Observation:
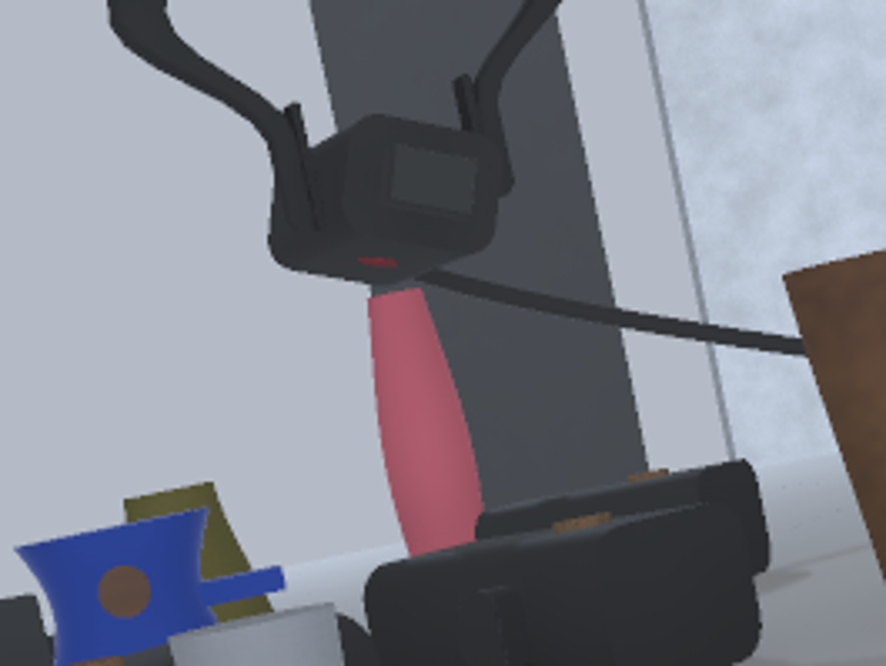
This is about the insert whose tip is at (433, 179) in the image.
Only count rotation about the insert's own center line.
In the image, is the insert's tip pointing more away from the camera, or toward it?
Toward
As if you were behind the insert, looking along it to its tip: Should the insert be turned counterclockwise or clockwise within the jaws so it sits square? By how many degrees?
Clockwise, 20°
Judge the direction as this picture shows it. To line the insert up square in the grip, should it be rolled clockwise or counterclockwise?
Counterclockwise
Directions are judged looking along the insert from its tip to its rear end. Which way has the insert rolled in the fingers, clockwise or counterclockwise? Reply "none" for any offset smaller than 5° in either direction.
Clockwise
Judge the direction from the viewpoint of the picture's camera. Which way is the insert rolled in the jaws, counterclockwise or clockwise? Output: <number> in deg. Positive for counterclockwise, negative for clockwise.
-20
